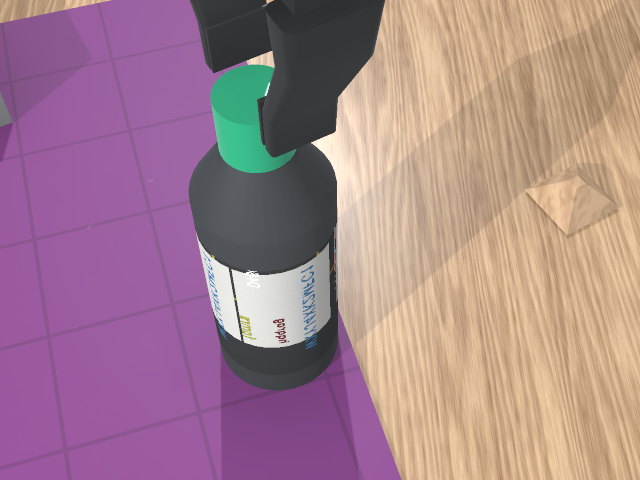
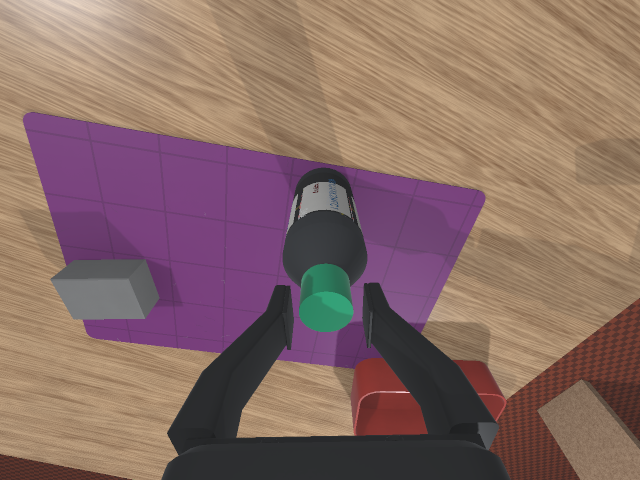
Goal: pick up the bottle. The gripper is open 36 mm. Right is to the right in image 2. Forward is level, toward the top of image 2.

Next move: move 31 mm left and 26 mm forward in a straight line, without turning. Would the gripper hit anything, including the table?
Yes.
